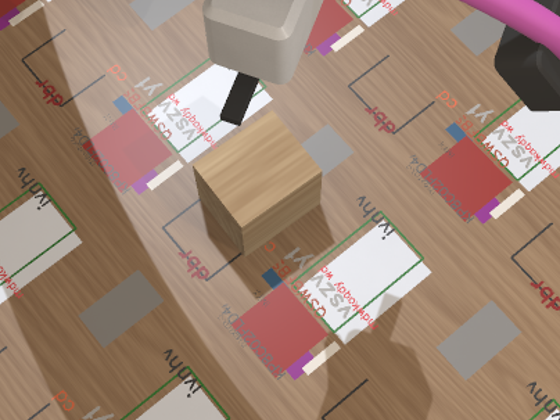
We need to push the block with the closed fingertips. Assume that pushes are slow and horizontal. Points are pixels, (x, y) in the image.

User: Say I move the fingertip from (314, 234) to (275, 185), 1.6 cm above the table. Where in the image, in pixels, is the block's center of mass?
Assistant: (258, 184)

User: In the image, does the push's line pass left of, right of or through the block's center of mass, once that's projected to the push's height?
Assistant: Right of it

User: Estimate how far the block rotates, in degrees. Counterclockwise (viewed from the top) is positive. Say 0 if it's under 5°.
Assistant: 33
